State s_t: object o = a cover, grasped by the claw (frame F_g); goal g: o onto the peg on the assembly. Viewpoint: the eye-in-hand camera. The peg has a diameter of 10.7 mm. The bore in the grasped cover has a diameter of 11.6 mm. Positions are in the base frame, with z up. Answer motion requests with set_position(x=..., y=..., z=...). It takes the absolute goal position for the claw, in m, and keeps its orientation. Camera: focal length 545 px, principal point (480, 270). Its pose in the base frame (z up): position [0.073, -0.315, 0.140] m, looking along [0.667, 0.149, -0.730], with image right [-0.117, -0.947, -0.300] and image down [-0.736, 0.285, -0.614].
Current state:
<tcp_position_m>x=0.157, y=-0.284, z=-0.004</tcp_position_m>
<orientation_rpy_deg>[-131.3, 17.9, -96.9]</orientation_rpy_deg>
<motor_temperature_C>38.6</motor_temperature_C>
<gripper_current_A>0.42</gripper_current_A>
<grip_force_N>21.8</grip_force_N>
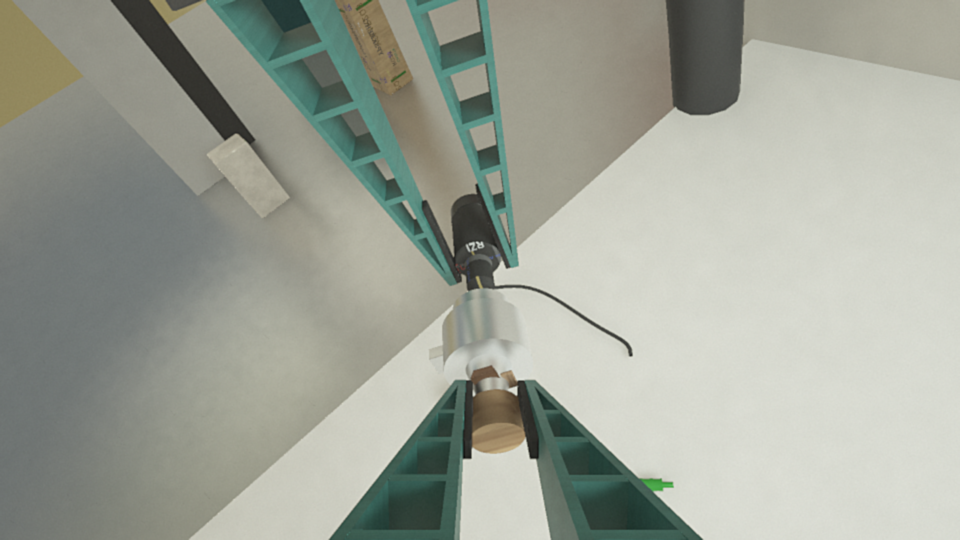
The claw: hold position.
set_position(x=0.157, y=-0.284, z=-0.004)
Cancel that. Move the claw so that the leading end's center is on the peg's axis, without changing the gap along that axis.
set_position(x=0.157, y=-0.284, z=-0.006)
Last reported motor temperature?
38.6 C
